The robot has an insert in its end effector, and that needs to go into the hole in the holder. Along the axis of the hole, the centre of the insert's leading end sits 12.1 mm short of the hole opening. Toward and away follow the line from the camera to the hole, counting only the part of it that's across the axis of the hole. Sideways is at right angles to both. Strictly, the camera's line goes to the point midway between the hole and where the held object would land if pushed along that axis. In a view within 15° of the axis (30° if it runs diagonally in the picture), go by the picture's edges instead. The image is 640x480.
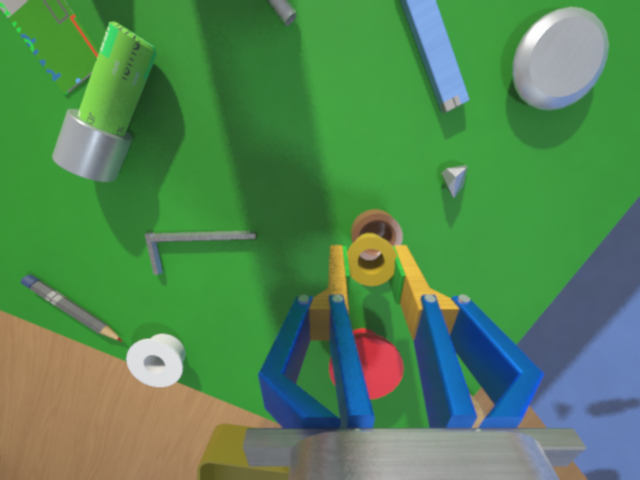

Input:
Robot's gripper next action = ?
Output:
Swing the insert's tail end 2.8° to the right and 5.2° away from the viewer, pivoting on its leading end. Shift the insert 8 mm to the right and 1 mm toward the viewer. Then guide it straight in.
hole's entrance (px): (377,238)
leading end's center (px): (369,249)
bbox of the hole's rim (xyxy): [361, 222, 393, 253]
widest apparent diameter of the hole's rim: 32 px
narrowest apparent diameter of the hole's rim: 30 px
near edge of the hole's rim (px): (370,224)
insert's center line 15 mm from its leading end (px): (370,255)
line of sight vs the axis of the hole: 17.6°
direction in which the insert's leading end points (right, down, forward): [0.12, -0.23, 0.97]
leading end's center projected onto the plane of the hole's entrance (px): (367,243)
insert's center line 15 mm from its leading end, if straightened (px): (372,256)
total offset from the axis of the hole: 8 mm
